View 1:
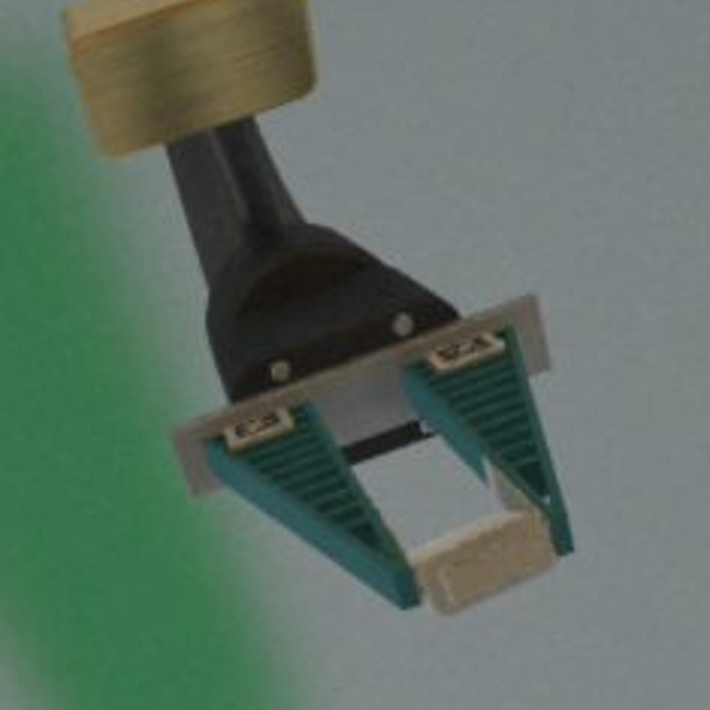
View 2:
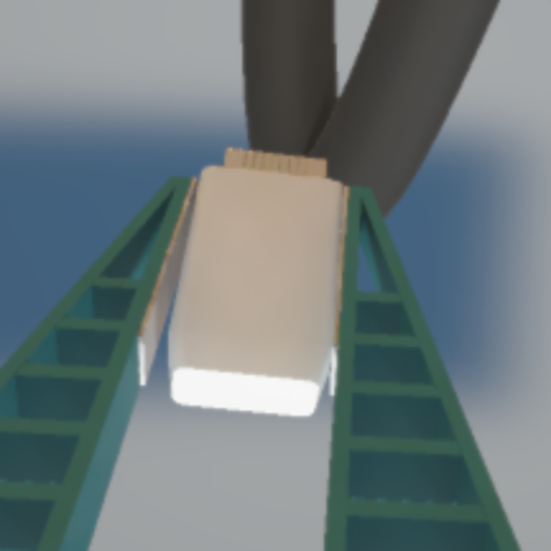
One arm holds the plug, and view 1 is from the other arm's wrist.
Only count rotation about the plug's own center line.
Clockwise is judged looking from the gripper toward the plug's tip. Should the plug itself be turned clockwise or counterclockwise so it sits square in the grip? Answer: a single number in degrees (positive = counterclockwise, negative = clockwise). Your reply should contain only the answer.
+6
